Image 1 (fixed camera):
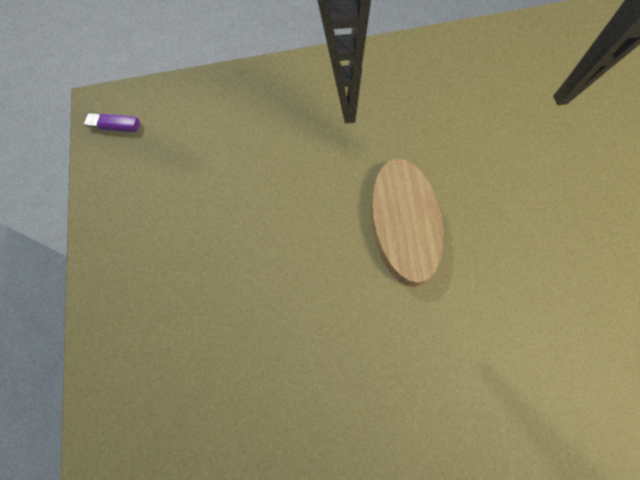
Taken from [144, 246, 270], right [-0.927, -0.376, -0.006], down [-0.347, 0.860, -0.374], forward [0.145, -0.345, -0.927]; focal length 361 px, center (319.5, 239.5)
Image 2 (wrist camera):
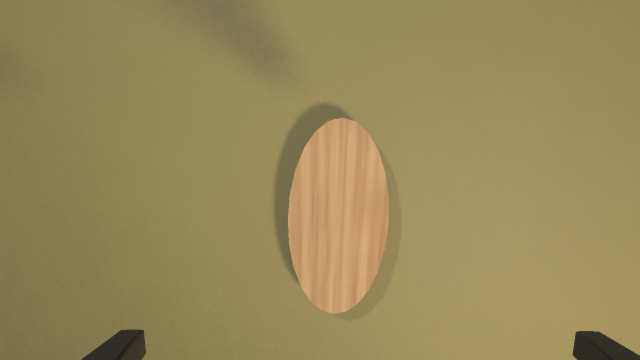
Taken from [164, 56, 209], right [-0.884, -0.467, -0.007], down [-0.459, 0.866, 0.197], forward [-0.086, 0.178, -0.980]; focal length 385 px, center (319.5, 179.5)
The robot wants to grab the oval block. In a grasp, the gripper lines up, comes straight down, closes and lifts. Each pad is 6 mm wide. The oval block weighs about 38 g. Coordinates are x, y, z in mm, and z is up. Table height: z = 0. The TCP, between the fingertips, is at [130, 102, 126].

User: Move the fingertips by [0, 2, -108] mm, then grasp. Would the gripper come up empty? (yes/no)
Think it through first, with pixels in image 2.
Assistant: Open fingertips: [238, 217] and [436, 217]
Their height above the table: 18 mm
Way in: clear.
Between the pads: nothing. They close 4 mm short of it.
Answer: yes

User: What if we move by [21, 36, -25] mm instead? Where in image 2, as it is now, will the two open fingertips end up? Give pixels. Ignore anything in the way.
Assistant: [74, 356] and [399, 357]

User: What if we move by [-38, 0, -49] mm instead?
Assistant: [298, 304] and [573, 304]
